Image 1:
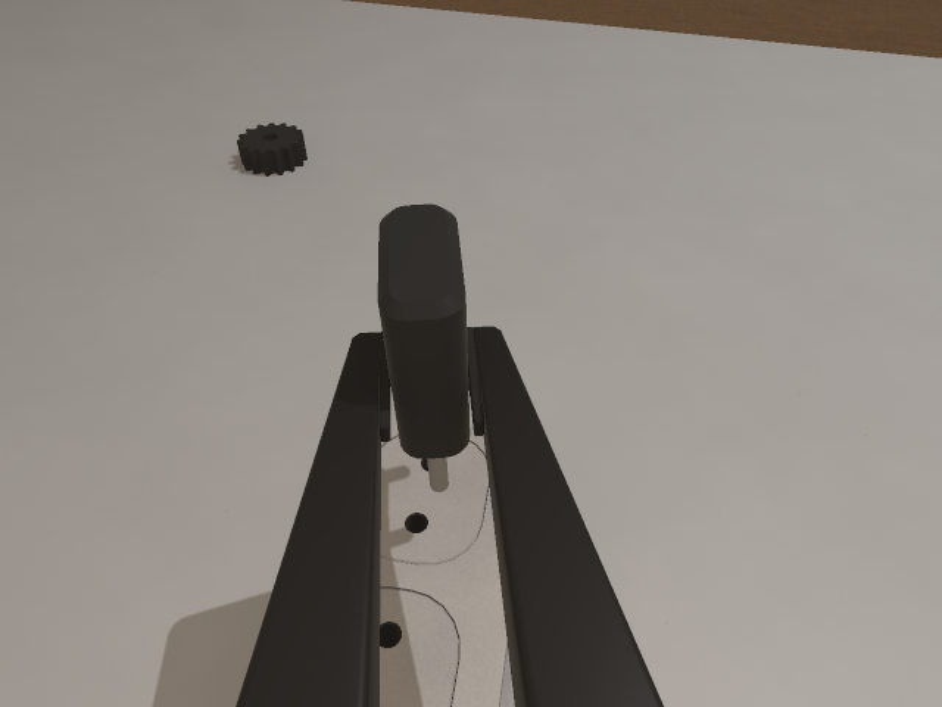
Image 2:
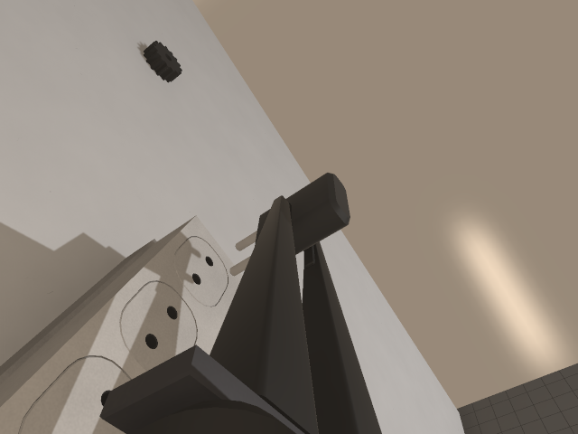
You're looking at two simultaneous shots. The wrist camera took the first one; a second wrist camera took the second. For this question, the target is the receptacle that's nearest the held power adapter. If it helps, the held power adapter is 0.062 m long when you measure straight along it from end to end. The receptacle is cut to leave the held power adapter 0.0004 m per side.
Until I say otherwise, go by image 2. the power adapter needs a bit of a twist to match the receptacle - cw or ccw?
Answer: cw
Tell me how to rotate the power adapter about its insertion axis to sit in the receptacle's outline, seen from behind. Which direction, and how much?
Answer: Clockwise, 14.0 degrees
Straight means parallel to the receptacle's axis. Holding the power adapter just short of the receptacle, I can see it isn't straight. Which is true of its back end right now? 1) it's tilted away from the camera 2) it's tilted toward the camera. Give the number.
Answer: 2
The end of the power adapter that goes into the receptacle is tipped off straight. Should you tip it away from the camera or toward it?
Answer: toward
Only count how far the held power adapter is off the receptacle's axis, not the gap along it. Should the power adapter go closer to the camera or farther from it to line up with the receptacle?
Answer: Closer
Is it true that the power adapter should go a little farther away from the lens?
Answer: No
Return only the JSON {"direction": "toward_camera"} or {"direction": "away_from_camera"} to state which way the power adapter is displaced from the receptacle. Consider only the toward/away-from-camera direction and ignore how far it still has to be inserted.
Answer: {"direction": "away_from_camera"}
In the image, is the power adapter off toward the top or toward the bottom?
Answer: Bottom
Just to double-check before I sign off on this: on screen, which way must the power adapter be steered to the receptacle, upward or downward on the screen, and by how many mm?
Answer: Upward, 4 mm
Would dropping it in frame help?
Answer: No
